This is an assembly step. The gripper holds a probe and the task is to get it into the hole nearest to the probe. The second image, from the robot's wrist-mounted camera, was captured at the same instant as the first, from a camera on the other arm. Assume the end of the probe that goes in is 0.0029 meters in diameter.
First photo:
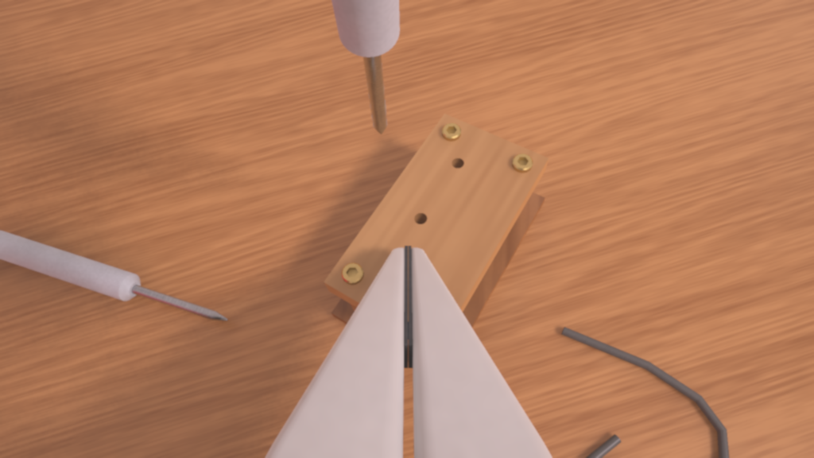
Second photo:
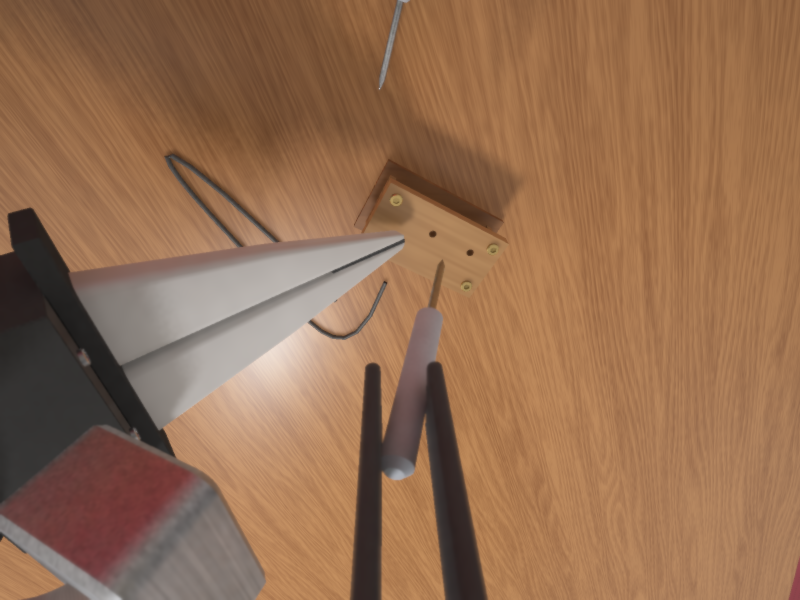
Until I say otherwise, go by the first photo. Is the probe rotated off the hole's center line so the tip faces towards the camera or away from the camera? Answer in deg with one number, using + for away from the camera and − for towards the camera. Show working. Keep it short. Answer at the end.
If it were straight, the probe would be seen about 38° from end-on
It's seen about 25° from end-on
Its tail end leans 38 - 25 = 13° towards the camera, so its tip points away from the camera
Answer: 13
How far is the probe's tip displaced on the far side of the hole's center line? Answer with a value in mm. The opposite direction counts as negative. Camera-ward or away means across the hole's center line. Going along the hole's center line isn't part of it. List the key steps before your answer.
The first photo: tip at [381, 133], hole at [420, 218]
The second photo: tip at [442, 259], hole at [432, 234]
Let g be the gap along the axis, d the offset away from the first photo's camera, and s the offset to the right in the first photo
s ≈ -6.2 mm
In the first photo it looks 18.5 mm out along the axis: 0.48 g + 0.88 d + 0.04 s = 18.5
In the second photo it looks 1.5 mm across the axis (right is positive): 1.0 d - 0.05 s = 1.5
Solving: g = 36.9 mm, d = 1.2 mm
Answer: 1.2
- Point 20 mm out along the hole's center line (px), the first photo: [416, 178]
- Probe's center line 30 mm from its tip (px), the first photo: [371, 49]
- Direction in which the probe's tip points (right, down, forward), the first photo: [0.00, 0.24, 0.97]
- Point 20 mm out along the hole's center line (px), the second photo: [437, 254]
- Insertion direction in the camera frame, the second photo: [-0.03, -0.55, 0.84]
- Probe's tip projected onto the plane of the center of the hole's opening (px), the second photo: [433, 221]
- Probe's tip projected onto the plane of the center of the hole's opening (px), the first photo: [397, 218]
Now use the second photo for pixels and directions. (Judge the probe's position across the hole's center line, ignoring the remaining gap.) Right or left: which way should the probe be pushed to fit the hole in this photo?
It should be pushed to the left.
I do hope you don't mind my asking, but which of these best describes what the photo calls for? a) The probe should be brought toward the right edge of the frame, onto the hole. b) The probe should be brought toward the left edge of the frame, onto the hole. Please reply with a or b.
b
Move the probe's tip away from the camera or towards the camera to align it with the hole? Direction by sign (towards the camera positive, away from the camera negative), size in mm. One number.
-6.1
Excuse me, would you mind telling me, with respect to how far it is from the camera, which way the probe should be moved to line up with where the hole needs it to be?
Farther from the camera
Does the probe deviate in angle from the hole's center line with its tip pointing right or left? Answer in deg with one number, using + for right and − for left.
14
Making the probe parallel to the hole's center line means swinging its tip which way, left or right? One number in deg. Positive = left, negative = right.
14
